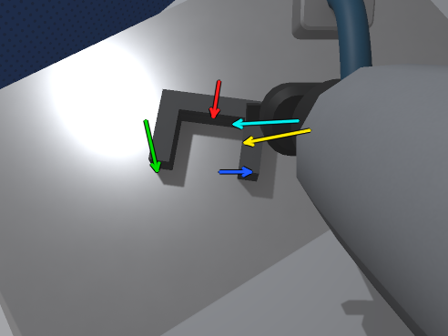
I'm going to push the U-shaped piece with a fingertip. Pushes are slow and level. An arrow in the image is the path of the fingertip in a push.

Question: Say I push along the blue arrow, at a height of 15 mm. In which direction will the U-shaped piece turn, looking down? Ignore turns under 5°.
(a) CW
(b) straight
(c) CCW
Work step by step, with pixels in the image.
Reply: The push goes from (220, 171) to (250, 171).
In the image, it goes mostly right.
The center of mass is at (211, 127).
The push's line passes below the center of mass.
Pushing right, below the center of mass, turns it counterclockwise.
Answer: c
